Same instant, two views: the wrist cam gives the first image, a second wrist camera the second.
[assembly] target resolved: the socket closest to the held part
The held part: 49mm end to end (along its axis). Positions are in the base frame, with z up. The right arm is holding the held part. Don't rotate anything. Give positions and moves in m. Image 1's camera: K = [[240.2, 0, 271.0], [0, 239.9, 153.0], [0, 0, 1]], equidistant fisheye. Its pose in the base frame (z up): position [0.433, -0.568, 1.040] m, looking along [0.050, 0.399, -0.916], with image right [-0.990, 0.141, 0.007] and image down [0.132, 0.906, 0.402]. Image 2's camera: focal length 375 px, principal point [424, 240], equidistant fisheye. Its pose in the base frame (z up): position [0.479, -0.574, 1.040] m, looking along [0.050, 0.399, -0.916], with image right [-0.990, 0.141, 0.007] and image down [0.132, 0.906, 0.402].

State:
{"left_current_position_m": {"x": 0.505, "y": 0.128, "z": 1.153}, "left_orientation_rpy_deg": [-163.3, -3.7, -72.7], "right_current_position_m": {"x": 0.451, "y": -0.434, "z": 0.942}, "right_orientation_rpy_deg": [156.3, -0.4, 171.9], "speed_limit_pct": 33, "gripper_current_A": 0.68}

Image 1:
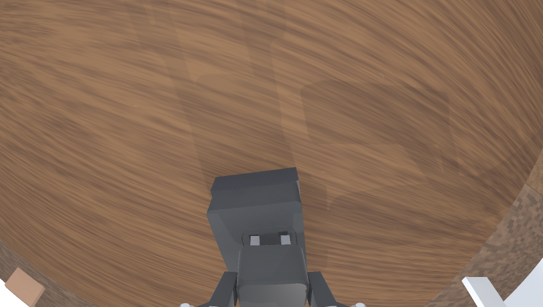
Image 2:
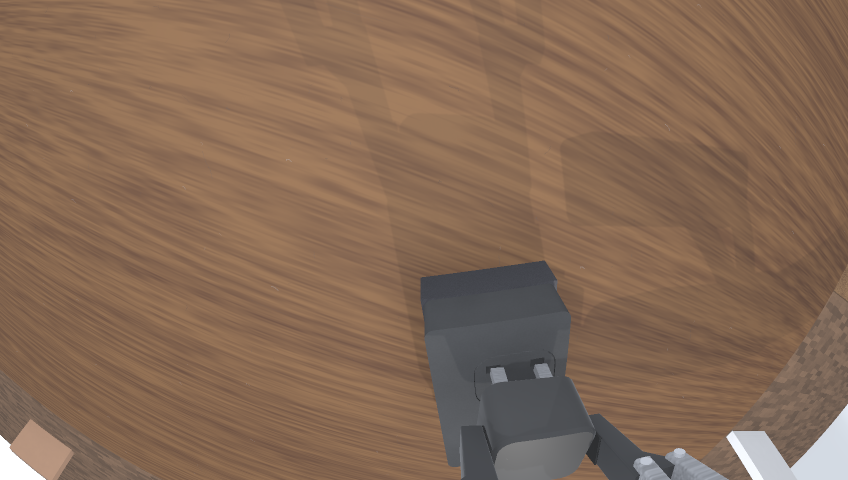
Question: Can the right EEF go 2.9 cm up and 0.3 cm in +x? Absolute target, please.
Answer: {"x": 0.454, "y": -0.434, "z": 0.971}

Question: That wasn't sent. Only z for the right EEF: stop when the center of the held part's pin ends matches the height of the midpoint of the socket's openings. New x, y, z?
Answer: {"x": 0.451, "y": -0.434, "z": 0.940}
